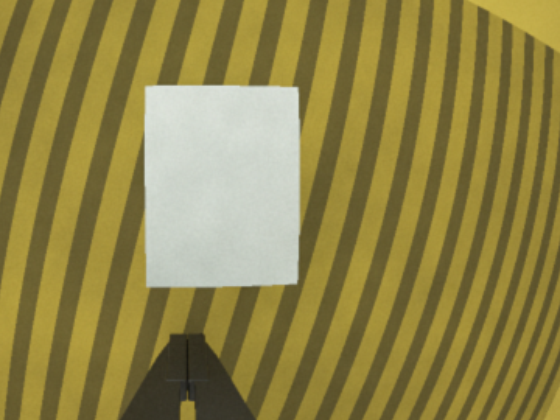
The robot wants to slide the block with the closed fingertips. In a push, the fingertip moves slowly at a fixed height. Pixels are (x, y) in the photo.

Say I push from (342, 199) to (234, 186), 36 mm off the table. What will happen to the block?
It slides along with almost no turn.
